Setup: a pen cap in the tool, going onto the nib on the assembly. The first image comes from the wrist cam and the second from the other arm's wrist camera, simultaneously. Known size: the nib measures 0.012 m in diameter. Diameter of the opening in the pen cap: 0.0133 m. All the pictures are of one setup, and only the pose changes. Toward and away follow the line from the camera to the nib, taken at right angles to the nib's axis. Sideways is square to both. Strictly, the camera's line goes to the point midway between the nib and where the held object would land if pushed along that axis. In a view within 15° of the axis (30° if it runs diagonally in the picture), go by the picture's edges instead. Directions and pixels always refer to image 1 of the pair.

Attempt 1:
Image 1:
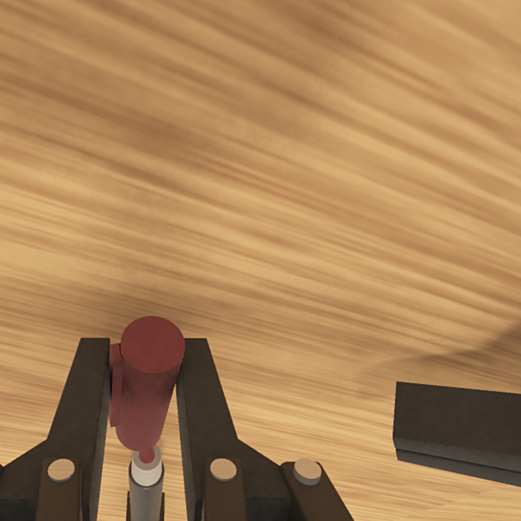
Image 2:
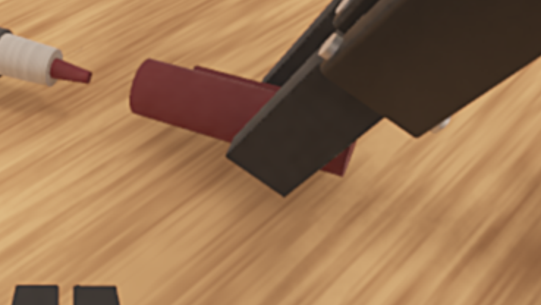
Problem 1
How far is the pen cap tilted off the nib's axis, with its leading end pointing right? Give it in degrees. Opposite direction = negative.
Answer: -4

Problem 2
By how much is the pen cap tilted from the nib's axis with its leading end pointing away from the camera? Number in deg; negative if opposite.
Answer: 2
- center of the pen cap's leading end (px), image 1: [138, 427]
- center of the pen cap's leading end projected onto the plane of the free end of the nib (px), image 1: [138, 443]
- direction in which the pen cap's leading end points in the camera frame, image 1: [-0.09, 0.64, 0.77]

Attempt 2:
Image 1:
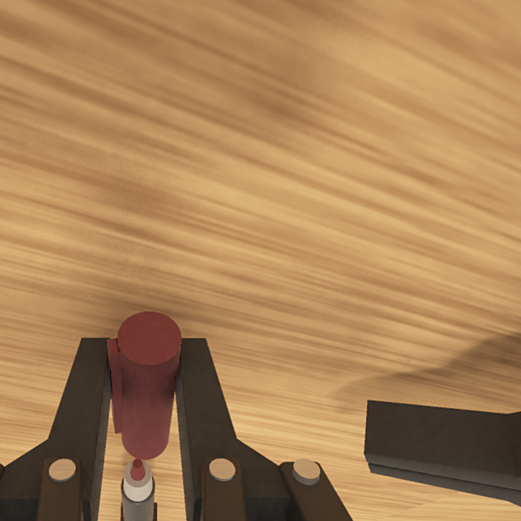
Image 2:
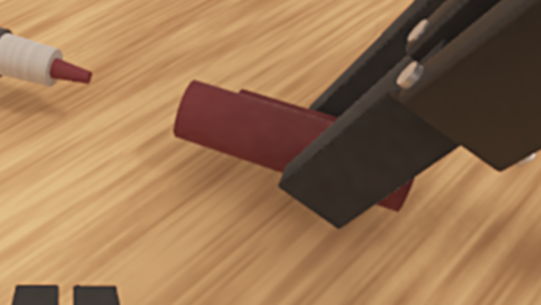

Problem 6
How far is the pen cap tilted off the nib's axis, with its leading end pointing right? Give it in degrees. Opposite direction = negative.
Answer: -1

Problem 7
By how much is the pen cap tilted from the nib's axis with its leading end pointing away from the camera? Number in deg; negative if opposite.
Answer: -2
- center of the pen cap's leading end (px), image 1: [145, 436]
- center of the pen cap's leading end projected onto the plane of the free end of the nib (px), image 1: [144, 465]
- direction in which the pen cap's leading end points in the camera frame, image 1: [-0.04, 0.70, 0.71]

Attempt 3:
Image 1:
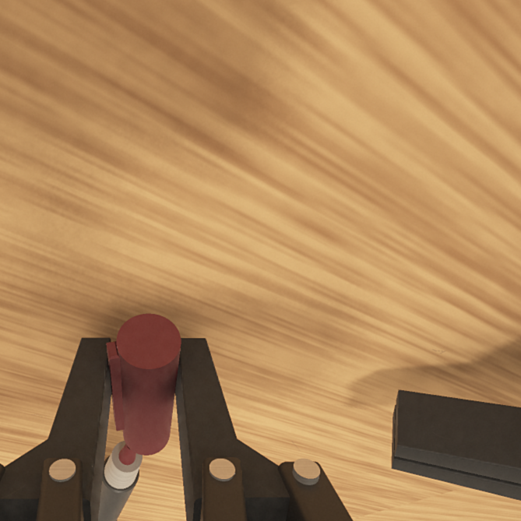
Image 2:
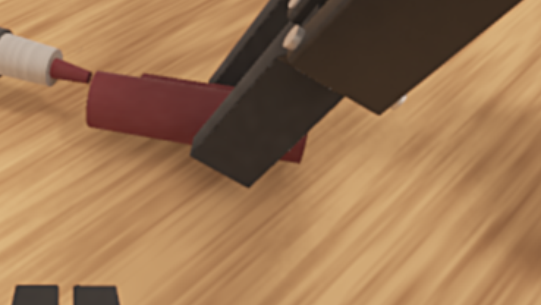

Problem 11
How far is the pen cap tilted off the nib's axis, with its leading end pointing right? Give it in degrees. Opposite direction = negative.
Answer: 9

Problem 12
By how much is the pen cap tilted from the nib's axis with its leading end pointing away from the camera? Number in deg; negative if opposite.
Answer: 4
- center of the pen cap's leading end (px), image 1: [146, 431]
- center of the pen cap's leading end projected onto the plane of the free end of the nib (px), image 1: [144, 435]
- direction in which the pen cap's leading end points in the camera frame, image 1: [-0.03, 0.67, 0.74]
